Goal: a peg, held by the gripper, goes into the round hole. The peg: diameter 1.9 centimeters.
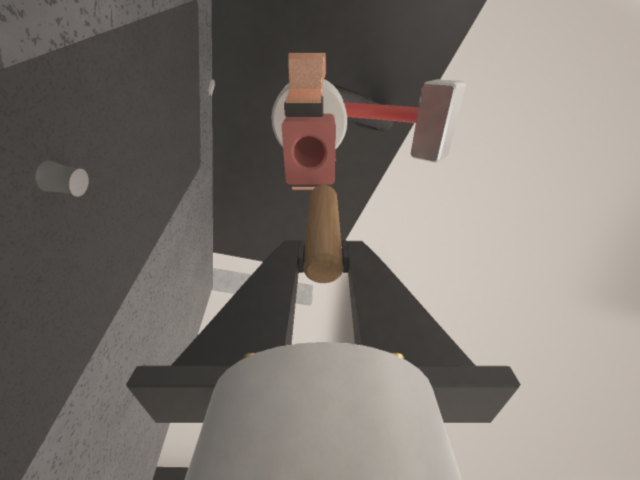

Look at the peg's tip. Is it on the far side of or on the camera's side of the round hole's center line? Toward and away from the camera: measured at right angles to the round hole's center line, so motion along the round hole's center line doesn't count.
Far side

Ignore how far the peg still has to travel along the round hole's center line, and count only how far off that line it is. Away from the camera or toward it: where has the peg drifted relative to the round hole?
Away from it

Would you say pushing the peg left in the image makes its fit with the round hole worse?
No

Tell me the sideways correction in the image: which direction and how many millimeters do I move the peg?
Left, 11.2 mm

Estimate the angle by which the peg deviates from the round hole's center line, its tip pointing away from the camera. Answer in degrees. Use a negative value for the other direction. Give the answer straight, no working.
0
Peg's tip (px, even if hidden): [323, 196]
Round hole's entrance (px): [309, 153]
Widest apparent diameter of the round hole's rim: 32 px
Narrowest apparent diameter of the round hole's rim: 31 px
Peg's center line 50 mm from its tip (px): [323, 236]
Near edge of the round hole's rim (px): [309, 136]
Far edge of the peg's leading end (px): [322, 205]
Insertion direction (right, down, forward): [0.00, -0.57, 0.82]
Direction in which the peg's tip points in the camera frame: [0.00, -0.58, 0.82]
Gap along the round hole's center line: 7.5 mm
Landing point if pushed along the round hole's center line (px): [323, 191]
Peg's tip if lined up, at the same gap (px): [308, 156]
